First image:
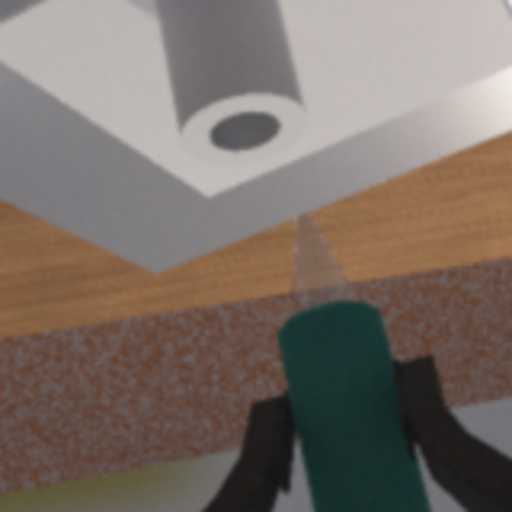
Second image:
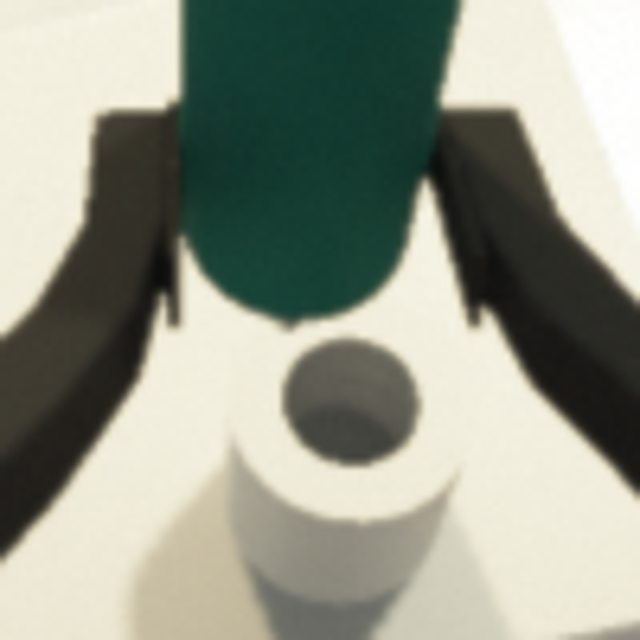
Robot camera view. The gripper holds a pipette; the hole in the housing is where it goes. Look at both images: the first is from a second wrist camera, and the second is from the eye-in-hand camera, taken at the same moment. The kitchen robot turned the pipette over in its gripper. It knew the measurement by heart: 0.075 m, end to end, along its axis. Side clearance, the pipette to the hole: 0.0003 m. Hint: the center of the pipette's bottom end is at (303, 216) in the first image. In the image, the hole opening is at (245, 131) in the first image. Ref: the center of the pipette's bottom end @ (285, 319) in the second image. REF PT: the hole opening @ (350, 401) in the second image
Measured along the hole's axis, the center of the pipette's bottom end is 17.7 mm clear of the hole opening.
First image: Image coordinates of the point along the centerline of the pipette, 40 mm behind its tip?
(361, 462)
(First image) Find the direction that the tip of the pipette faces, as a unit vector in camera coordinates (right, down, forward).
[-0.22, -0.90, 0.38]
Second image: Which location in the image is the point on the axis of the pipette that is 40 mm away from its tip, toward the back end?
(310, 70)
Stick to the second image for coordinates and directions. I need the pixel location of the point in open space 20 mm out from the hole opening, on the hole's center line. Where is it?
(368, 311)
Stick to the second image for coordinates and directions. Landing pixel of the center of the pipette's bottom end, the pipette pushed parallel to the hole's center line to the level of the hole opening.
(277, 397)
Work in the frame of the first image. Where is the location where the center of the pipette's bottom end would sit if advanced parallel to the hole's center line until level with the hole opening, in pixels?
(282, 122)
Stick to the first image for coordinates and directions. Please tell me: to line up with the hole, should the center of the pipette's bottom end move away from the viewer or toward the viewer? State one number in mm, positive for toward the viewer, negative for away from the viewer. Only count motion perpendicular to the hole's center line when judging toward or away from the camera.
-0.6
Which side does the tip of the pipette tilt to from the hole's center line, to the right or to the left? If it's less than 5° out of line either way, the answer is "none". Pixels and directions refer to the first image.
none
